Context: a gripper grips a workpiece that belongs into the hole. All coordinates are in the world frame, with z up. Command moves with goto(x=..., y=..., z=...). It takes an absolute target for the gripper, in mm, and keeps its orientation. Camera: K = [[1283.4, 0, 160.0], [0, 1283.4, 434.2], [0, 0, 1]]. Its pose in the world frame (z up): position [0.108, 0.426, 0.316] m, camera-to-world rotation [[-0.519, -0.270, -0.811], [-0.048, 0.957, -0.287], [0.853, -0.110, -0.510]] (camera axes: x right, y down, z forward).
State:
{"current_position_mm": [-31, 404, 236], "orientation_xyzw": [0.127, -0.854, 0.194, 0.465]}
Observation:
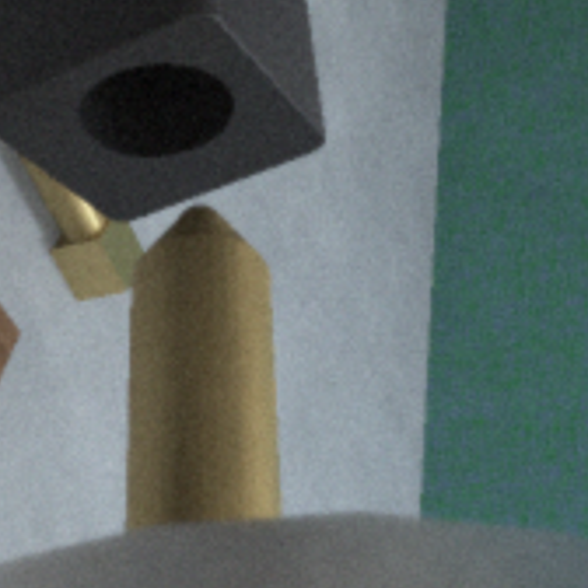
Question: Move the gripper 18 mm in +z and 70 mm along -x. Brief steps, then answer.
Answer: Now at [-31, 404, 236]
Move by [-70, 0, 18]
x: -31 - 70 = -101
y: 404 + 0 = 404
z: 236 + 18 = 254
Answer: goto(x=-101, y=404, z=254)
